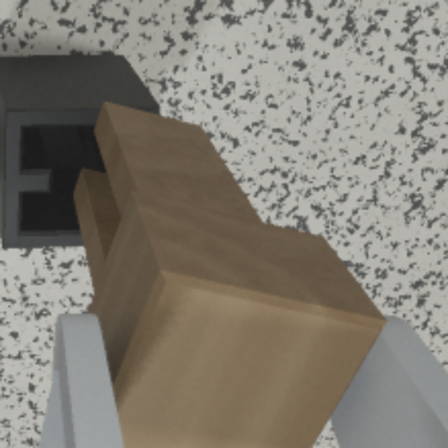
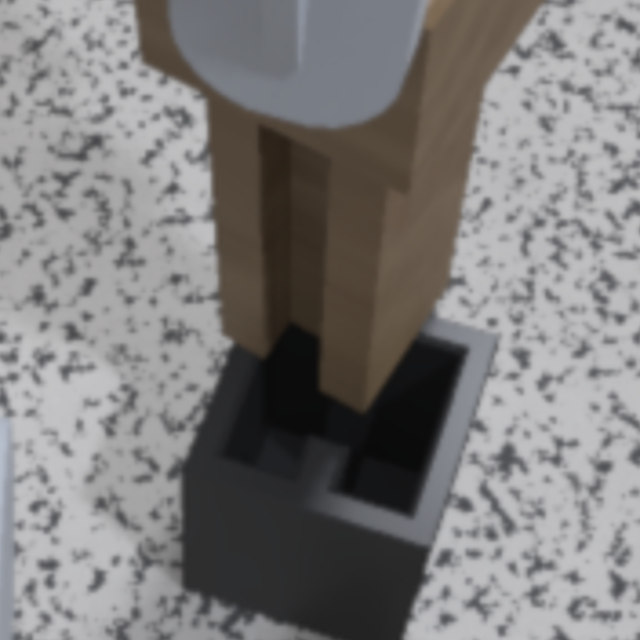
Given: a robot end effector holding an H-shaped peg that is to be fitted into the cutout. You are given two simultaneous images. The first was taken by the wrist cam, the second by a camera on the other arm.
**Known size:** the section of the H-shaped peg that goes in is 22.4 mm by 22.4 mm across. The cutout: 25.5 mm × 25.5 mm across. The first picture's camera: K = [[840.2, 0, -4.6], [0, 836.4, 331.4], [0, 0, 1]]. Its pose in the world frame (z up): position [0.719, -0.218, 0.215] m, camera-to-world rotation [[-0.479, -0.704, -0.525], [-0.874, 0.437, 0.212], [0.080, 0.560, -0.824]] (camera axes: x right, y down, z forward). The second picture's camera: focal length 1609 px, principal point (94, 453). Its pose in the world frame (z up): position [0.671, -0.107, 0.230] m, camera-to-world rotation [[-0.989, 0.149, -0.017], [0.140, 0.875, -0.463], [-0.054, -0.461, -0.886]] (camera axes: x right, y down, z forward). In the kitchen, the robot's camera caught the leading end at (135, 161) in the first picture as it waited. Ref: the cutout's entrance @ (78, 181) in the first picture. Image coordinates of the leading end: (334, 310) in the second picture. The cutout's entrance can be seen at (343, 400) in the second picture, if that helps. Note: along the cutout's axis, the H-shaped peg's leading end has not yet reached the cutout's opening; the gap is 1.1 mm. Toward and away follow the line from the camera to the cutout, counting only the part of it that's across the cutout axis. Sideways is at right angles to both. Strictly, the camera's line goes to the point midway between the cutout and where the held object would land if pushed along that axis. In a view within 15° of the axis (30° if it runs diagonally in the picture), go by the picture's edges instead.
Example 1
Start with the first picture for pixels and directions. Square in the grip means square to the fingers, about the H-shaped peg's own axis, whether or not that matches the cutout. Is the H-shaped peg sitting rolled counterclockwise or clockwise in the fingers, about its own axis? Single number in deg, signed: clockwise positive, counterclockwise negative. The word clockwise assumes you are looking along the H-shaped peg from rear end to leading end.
13

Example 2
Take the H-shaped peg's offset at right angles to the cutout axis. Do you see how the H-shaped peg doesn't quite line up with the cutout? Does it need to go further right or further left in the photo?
It needs to go further left.

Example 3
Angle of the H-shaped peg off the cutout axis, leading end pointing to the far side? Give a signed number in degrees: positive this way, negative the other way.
3

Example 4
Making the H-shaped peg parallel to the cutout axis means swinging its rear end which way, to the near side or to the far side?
Far side

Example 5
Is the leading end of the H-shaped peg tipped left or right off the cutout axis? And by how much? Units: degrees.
Right, 3 deg

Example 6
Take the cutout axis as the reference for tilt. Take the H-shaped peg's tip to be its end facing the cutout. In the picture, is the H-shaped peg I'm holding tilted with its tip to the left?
No

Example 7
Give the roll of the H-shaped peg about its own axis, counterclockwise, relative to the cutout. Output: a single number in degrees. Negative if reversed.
-14

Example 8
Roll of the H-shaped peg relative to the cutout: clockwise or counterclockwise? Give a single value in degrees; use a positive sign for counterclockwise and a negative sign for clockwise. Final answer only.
-14
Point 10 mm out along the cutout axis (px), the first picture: (85, 200)
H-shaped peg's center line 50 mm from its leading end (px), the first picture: (178, 266)
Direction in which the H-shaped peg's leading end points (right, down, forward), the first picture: [-0.01, -0.54, 0.84]
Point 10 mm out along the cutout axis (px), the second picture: (350, 362)
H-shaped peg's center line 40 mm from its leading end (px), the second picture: (345, 140)
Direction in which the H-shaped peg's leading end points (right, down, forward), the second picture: [0.11, 0.41, 0.91]
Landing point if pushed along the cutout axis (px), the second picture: (334, 315)
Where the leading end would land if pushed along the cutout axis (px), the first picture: (134, 159)

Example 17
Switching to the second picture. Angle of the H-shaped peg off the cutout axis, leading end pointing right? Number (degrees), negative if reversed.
2

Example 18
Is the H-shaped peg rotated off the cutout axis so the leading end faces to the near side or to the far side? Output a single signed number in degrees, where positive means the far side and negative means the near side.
4

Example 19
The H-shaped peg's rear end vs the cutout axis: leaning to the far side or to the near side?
Near side
